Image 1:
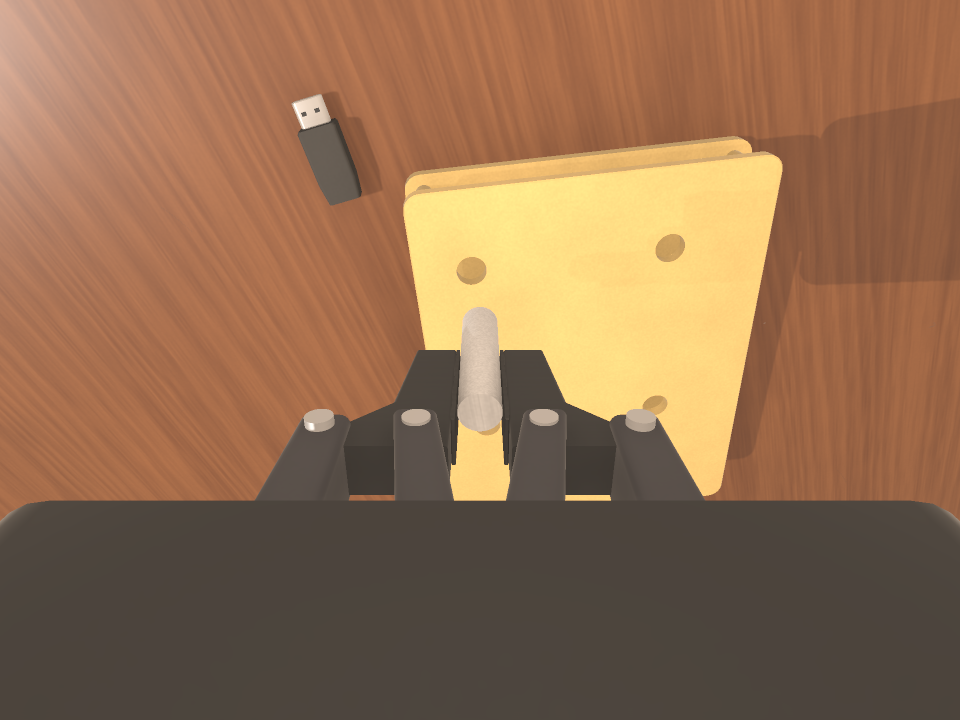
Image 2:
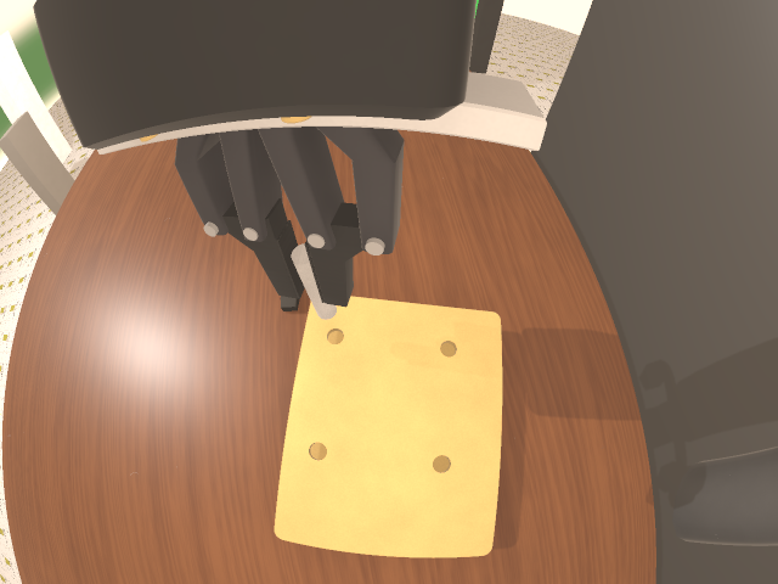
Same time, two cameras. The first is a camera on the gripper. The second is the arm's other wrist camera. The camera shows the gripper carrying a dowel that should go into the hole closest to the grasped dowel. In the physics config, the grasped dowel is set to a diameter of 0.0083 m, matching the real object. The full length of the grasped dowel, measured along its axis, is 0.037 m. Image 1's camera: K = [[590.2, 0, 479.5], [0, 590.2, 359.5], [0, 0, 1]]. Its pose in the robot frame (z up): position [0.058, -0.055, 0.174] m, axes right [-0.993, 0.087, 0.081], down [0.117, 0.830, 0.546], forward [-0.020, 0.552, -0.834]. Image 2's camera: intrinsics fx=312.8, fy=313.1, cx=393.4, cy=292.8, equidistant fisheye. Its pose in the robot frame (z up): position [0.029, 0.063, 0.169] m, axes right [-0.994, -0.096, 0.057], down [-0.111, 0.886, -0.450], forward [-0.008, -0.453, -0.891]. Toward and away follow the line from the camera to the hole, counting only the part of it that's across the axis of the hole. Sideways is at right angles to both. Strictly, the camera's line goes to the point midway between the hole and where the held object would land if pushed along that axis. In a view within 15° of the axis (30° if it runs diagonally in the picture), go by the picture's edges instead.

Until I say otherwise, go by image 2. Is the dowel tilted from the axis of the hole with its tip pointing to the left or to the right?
right

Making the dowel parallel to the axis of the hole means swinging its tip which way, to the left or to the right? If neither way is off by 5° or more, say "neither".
neither

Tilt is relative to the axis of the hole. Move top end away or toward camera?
toward

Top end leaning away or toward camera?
away
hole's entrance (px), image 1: (471,271)
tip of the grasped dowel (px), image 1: (480,322)
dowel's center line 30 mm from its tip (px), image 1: (480,391)
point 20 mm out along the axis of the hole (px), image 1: (477,304)
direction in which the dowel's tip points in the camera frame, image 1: [0.00, -0.50, 0.87]
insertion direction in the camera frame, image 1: [-0.08, -0.55, 0.83]
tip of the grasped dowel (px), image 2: (326,310)
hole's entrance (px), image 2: (335,336)
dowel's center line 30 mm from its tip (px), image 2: (309,267)
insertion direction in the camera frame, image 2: [-0.06, 0.45, 0.89]
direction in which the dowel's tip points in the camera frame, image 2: [0.01, 0.52, 0.86]
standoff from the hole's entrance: 31 mm
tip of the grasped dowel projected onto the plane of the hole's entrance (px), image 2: (335,335)
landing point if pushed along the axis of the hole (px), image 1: (471,269)

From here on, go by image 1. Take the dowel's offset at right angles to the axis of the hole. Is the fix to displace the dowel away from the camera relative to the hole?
Yes

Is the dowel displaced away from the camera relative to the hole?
No
